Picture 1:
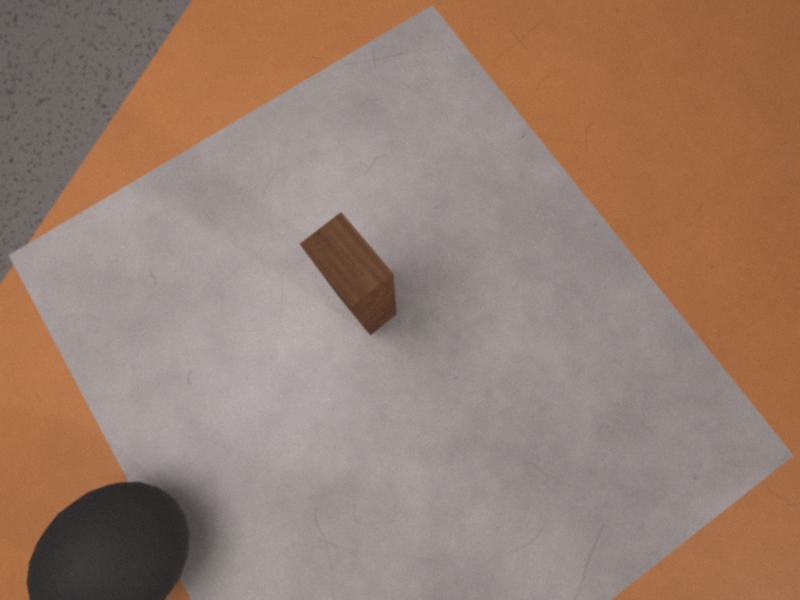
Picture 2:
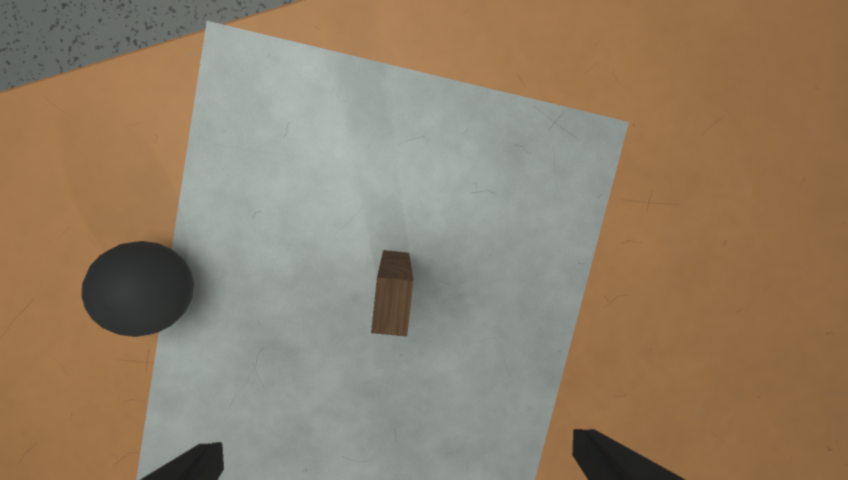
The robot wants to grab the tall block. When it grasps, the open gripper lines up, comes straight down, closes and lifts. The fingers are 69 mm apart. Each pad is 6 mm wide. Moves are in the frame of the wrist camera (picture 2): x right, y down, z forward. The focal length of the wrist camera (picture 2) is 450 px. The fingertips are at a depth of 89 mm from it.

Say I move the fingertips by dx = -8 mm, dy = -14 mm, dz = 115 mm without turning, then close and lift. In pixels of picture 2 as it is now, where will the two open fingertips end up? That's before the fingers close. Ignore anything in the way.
(319, 301) and (471, 298)

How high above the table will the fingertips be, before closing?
90 mm

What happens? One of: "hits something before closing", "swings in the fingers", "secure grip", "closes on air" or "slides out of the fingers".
closes on air
